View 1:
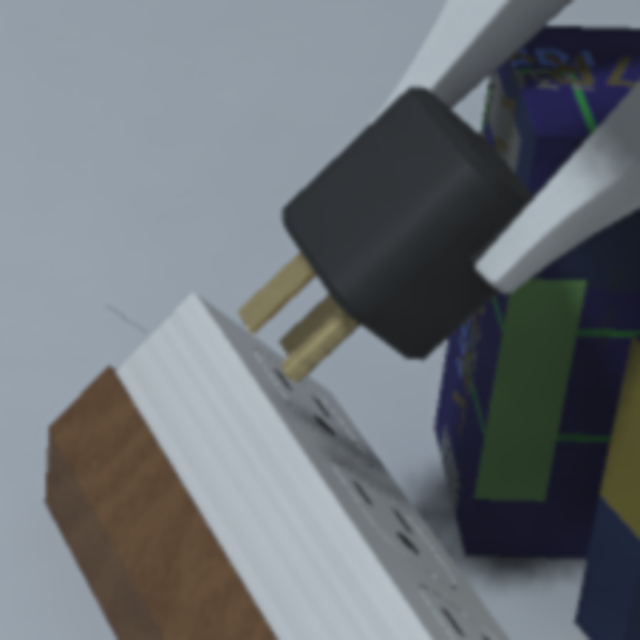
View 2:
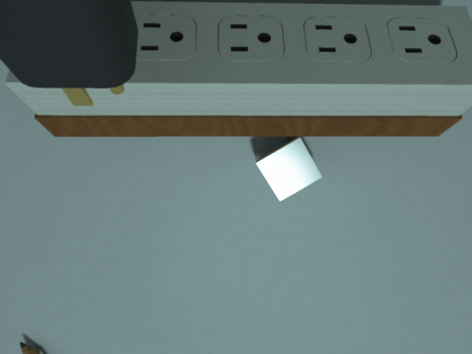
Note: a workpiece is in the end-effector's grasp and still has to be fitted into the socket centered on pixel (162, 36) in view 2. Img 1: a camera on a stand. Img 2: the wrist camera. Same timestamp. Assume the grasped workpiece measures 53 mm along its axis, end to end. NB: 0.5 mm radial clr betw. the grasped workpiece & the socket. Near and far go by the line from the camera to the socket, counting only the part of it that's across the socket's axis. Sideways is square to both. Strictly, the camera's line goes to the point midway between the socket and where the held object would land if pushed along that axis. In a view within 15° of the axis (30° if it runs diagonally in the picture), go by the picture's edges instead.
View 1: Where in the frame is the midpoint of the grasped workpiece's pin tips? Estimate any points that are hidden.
[276, 355]
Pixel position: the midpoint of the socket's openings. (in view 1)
[394, 523]
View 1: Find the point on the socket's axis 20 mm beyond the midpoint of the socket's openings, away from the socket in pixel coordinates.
[470, 449]
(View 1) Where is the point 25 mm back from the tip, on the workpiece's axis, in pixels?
[374, 263]
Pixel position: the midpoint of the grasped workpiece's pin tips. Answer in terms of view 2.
[101, 89]
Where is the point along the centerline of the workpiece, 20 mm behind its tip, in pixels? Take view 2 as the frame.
[79, 47]
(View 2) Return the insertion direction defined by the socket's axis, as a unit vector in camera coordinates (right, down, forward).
[-0.03, 0.36, 0.93]
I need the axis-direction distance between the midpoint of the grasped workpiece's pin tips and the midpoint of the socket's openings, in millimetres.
9
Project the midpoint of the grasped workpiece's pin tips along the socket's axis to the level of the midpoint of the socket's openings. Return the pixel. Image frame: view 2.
[109, 103]
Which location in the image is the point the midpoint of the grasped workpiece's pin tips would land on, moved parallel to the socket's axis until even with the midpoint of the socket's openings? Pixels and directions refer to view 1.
[243, 388]
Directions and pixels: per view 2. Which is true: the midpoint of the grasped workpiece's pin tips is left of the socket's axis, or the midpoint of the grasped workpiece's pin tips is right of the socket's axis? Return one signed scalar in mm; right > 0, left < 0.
-30
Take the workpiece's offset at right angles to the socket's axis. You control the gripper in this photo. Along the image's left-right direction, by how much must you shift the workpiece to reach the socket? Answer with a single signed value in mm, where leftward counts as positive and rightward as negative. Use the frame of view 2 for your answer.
-30 mm
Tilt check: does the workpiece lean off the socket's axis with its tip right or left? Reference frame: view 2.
left
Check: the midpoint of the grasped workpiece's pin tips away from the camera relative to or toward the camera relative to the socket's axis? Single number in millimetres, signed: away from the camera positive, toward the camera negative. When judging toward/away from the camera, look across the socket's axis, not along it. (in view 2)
-25
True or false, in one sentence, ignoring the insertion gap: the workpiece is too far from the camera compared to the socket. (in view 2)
False, it is not too far from the camera.
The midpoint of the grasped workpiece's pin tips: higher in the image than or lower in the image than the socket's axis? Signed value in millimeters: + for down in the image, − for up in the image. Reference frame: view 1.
-37
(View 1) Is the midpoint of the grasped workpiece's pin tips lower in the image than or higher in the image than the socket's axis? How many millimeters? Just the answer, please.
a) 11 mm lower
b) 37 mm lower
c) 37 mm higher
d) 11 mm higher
c
